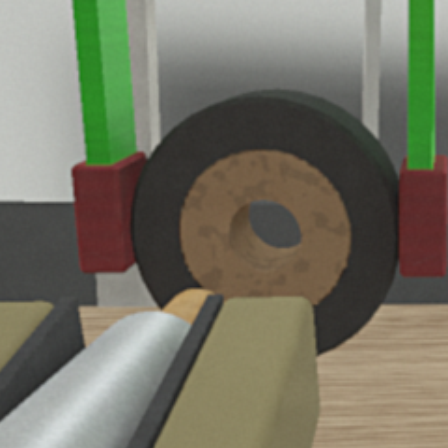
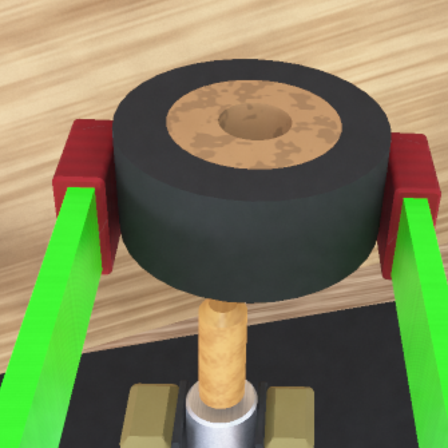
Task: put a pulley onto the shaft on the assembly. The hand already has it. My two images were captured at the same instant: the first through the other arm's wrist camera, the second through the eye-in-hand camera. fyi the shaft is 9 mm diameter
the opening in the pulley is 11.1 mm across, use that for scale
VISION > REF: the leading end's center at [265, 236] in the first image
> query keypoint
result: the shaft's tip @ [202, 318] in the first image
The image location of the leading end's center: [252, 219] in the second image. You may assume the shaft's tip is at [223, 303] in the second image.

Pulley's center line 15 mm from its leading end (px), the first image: [278, 219]

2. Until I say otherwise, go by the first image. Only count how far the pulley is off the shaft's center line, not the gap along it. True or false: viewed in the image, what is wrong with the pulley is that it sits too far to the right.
True

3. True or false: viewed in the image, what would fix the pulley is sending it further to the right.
False

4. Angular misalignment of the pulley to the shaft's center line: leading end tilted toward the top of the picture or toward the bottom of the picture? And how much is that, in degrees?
Down, 1°
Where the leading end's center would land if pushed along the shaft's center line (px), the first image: [236, 267]
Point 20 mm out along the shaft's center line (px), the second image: [224, 215]
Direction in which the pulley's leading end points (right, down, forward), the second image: [-0.11, 0.83, 0.55]
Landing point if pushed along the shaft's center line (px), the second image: [248, 330]
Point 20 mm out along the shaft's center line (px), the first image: [229, 287]

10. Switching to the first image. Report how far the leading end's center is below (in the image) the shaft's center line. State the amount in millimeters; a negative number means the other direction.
-7

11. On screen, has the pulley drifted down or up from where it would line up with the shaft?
Up

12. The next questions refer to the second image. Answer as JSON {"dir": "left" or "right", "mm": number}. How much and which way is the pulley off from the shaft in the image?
{"dir": "right", "mm": 5}

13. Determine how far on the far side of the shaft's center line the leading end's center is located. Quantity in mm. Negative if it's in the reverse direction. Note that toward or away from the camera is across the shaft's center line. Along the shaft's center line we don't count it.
-7

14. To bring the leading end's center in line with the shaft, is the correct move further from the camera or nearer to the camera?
Further
